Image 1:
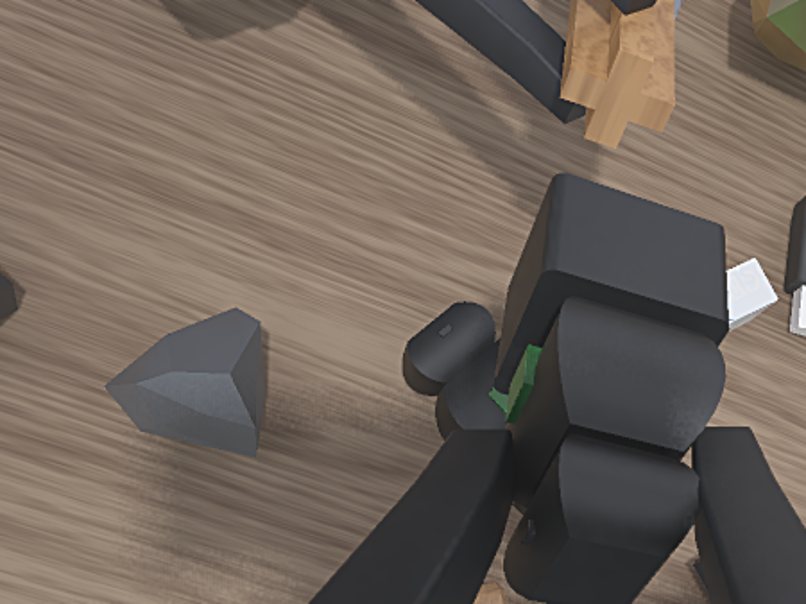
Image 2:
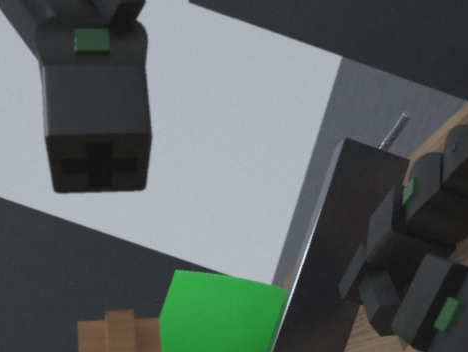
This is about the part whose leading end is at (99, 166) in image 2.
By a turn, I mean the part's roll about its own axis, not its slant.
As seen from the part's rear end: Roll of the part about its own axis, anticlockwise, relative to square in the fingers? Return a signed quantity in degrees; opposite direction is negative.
-23

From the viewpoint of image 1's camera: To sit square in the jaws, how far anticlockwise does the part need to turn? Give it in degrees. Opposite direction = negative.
23

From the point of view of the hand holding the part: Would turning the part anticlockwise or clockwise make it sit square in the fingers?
Anticlockwise

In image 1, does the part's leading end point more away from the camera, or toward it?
Away
